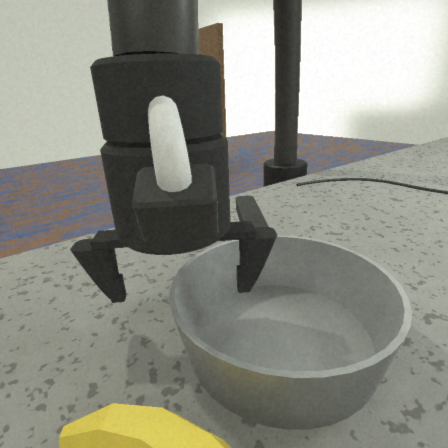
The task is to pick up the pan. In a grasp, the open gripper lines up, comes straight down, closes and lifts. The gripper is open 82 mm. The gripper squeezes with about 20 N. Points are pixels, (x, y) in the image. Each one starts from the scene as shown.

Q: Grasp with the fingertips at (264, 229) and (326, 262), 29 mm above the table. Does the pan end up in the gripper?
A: No.

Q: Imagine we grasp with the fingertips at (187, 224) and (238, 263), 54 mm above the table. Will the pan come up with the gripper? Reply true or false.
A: false

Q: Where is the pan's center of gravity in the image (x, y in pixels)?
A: (278, 311)
